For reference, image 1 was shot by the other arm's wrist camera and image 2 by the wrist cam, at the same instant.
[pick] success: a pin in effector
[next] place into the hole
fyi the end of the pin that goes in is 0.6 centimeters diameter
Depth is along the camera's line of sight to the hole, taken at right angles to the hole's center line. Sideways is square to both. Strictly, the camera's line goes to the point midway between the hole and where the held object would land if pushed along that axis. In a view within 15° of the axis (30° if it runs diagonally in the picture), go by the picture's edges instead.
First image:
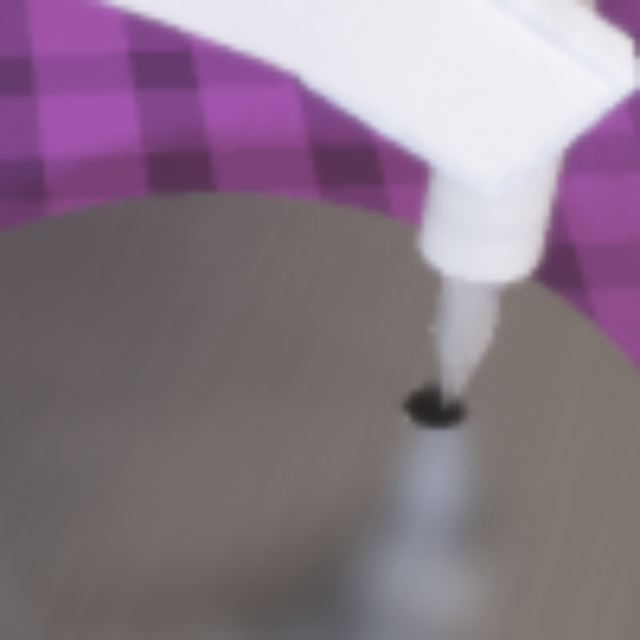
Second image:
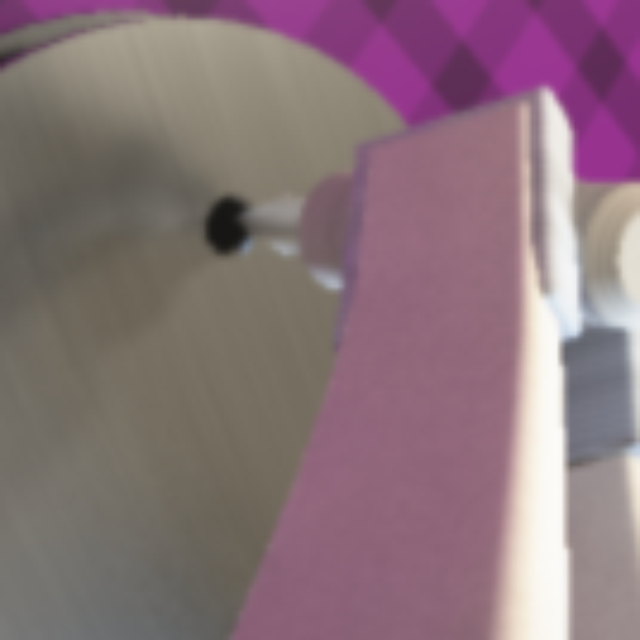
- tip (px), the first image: x=448, y=403
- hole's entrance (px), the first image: x=435, y=404
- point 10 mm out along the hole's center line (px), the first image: x=447, y=332
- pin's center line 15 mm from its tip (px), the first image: x=472, y=284
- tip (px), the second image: x=240, y=218
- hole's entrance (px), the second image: x=231, y=226
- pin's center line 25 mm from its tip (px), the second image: x=380, y=234
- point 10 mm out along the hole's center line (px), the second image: x=286, y=242
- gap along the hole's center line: 0.2 mm
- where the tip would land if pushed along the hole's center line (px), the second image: x=239, y=218
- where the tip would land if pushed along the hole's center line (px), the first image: x=448, y=404
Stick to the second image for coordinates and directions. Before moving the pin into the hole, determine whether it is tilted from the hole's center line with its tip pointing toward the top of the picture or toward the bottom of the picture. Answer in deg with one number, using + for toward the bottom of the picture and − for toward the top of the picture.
4.7
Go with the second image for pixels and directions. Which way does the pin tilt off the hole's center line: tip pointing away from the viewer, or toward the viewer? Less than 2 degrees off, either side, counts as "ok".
away
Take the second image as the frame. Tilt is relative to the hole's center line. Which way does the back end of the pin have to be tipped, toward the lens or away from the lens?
Away from the lens
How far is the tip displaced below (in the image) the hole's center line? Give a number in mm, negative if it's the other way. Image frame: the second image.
-1.2
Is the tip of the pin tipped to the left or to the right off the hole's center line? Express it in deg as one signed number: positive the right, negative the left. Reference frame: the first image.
-1.0
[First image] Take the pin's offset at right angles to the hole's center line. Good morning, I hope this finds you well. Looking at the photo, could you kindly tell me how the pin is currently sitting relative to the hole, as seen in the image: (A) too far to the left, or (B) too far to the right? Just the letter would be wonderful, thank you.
B
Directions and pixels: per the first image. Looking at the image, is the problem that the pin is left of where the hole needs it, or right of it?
It's right of it.
